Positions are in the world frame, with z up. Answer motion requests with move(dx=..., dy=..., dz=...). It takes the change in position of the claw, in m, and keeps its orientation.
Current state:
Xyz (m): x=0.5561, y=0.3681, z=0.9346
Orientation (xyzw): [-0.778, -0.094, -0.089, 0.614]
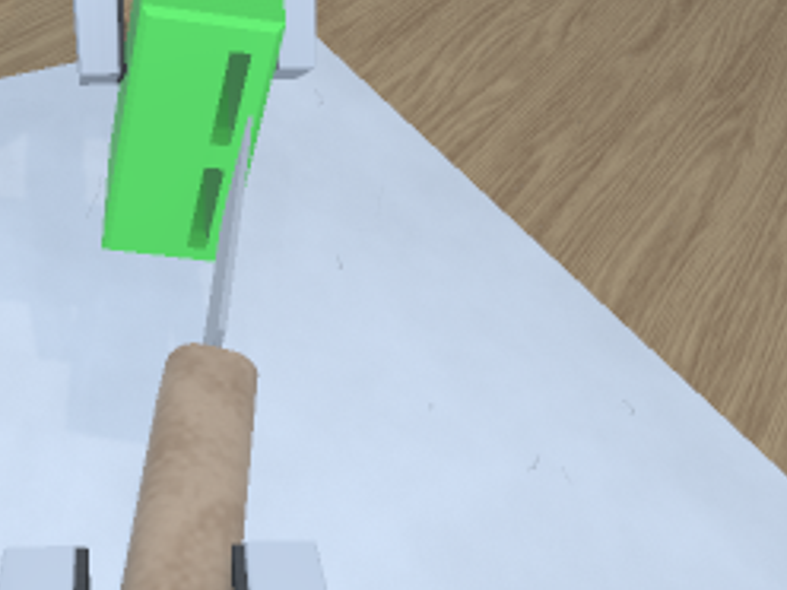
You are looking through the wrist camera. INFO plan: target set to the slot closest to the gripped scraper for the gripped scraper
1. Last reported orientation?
[-0.778, -0.094, -0.089, 0.614]
